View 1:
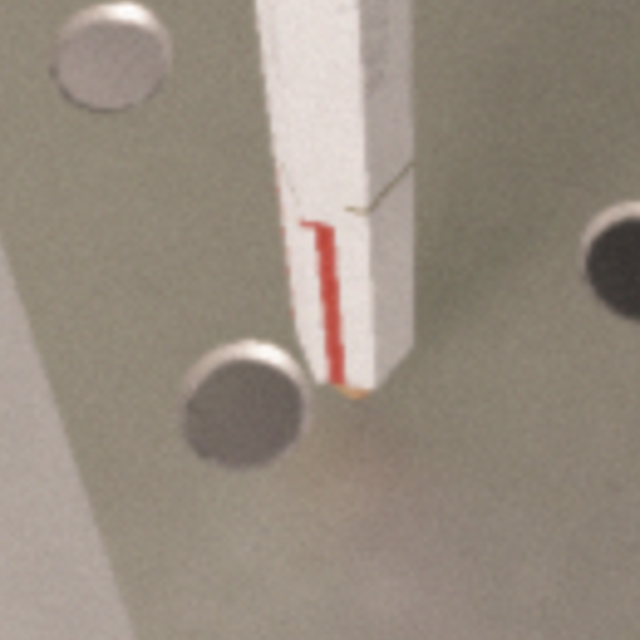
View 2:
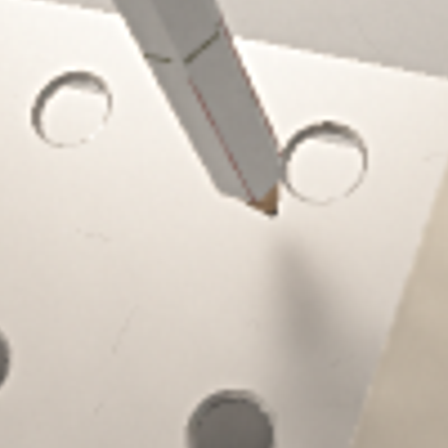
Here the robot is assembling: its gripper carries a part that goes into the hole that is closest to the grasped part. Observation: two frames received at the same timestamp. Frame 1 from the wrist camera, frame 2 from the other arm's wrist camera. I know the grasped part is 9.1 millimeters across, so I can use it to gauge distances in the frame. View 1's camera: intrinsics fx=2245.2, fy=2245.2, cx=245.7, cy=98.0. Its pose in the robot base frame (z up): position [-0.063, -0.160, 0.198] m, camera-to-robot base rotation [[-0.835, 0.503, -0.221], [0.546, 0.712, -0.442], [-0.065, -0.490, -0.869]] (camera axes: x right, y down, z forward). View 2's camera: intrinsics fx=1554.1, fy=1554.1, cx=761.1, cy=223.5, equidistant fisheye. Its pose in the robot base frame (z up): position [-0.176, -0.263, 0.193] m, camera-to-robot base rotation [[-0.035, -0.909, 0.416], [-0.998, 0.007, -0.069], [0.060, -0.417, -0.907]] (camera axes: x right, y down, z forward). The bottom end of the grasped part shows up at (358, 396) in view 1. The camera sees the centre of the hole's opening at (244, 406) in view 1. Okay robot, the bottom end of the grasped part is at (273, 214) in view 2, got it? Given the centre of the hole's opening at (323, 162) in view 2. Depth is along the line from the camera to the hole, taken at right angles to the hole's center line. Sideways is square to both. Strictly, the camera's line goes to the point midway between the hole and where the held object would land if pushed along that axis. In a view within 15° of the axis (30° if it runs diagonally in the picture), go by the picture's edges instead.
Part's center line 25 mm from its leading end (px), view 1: (349, 265)
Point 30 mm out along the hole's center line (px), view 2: (269, 32)
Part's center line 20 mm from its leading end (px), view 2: (232, 134)
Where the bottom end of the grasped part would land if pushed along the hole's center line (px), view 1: (358, 404)
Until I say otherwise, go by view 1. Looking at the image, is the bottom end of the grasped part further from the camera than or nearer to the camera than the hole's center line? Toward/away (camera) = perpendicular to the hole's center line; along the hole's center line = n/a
Nearer
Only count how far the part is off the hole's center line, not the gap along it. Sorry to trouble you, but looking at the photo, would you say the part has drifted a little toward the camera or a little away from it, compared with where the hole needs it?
toward
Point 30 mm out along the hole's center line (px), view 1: (216, 246)
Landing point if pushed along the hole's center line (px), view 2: (276, 220)
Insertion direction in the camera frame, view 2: [-0.06, 0.42, 0.91]
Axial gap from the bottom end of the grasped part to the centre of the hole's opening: 2 mm
